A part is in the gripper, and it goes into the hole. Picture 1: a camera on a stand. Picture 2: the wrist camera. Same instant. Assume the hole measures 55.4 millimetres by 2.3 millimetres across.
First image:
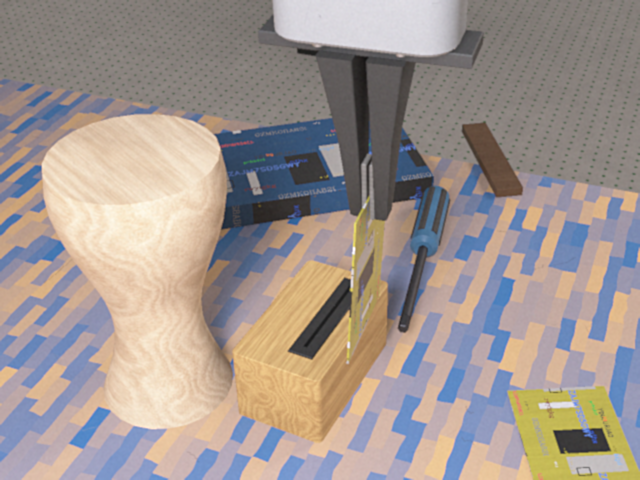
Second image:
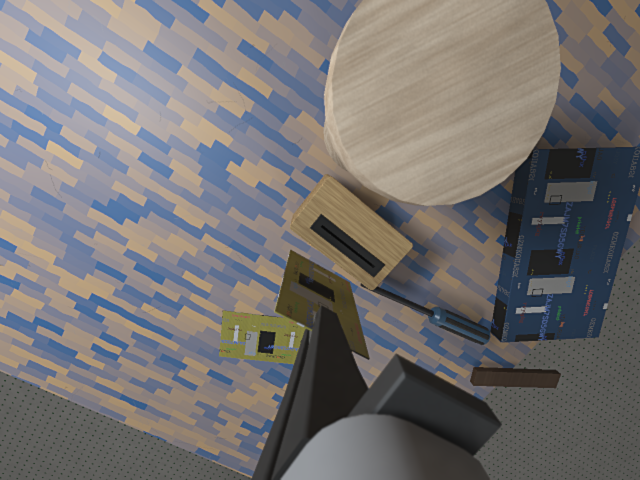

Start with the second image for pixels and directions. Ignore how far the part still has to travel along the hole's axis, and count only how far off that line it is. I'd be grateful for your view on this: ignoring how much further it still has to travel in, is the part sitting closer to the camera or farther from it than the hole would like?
farther
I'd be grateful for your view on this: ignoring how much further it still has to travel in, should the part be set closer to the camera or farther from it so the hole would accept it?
closer
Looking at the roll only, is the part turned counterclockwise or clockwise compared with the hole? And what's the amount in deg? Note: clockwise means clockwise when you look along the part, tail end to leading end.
counterclockwise, 8°
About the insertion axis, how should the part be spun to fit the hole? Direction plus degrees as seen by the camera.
CW 8°
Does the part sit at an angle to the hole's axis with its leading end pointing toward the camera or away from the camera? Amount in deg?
toward, 2°
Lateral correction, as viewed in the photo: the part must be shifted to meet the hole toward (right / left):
Right
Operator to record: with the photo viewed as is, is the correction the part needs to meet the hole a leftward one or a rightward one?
Rightward
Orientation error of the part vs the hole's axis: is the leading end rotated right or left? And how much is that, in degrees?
right, 2°
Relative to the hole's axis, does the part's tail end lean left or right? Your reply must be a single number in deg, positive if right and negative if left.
-2
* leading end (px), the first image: x=363, y=329
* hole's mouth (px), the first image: x=329, y=315
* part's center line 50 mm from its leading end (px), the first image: x=368, y=252
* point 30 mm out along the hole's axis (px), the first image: x=328, y=271
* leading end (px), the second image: x=320, y=266
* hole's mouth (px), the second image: x=348, y=247
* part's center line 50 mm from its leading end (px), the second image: x=321, y=299
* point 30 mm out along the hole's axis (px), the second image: x=354, y=259
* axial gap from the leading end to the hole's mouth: 6.7 mm
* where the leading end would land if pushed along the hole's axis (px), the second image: x=320, y=263
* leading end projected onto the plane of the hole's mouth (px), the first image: x=363, y=338
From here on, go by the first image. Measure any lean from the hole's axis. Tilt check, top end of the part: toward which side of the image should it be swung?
Left
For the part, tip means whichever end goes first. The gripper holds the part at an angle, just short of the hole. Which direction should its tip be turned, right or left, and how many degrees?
Right, 3 degrees
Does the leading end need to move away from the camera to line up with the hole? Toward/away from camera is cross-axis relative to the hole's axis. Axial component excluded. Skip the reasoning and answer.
yes
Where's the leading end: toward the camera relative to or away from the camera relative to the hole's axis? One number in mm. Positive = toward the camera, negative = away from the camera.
18.9
